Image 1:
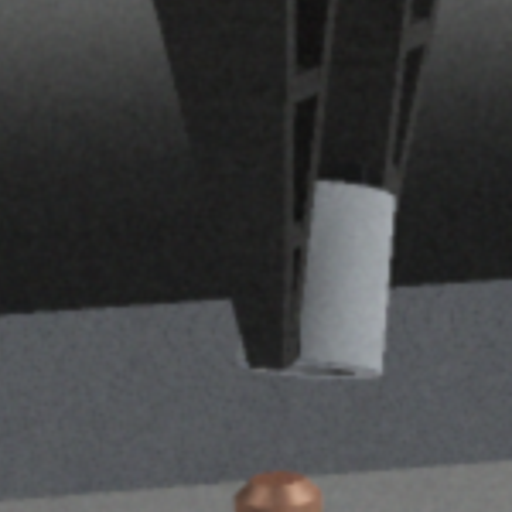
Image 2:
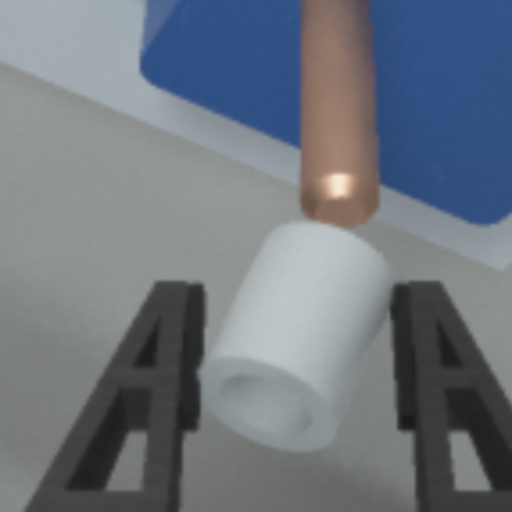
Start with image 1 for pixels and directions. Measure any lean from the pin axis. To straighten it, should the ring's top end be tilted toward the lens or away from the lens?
Toward the lens, 19 degrees.
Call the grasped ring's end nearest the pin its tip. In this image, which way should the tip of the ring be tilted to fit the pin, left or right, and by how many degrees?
Right, 7 degrees
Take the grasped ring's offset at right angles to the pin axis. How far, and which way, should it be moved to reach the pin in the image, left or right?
5 mm left
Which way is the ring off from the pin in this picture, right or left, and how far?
Right, 5 mm
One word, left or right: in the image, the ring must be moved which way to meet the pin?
left
